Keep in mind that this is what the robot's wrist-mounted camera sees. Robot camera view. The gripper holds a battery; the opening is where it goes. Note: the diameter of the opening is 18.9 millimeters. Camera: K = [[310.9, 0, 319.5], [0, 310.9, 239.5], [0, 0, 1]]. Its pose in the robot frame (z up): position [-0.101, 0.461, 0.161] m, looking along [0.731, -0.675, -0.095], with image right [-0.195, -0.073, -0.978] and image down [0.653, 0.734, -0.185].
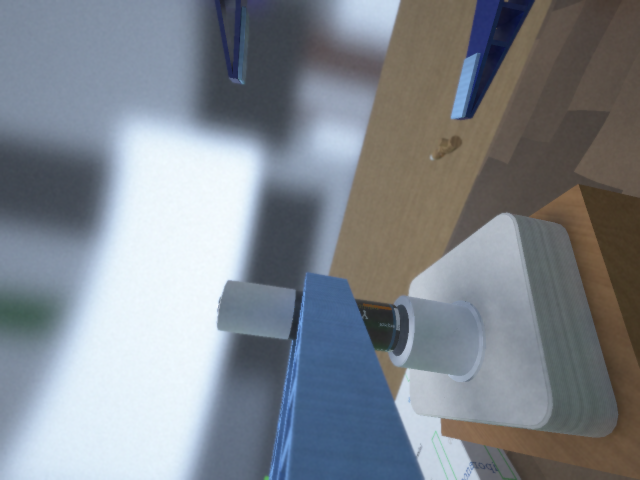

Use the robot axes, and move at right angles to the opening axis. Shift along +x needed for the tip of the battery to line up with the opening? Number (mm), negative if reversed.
-4.2
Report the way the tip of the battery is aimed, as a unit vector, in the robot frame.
[0.01, -0.04, -1.00]
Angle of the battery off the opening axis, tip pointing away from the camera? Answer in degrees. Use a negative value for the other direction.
2
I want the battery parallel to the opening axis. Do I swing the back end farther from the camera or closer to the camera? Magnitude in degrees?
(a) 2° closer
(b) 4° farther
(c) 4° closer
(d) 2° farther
d
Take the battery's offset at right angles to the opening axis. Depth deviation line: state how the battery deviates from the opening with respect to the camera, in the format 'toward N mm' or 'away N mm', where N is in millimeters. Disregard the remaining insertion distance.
away 5.0 mm
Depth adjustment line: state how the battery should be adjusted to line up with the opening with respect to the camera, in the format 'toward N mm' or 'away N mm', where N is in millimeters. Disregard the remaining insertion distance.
toward 5.0 mm
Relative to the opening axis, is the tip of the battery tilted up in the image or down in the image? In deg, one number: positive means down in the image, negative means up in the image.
-1
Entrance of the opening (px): [398, 329]
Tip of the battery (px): [391, 327]
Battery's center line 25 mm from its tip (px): [329, 319]
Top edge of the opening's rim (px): [401, 304]
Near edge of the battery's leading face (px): [401, 329]
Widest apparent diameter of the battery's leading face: 48 px
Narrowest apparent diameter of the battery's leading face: 18 px
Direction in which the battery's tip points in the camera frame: [0.98, 0.17, 0.13]
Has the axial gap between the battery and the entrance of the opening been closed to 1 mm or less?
Yes
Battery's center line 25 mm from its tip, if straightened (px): [329, 317]
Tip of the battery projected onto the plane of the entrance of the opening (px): [393, 328]
